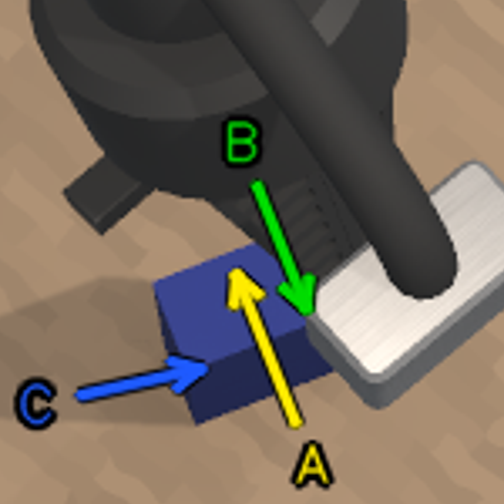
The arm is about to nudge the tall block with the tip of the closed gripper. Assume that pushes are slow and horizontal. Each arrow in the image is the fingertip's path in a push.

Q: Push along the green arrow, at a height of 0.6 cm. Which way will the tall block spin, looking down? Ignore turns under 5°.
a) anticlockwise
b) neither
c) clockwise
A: c
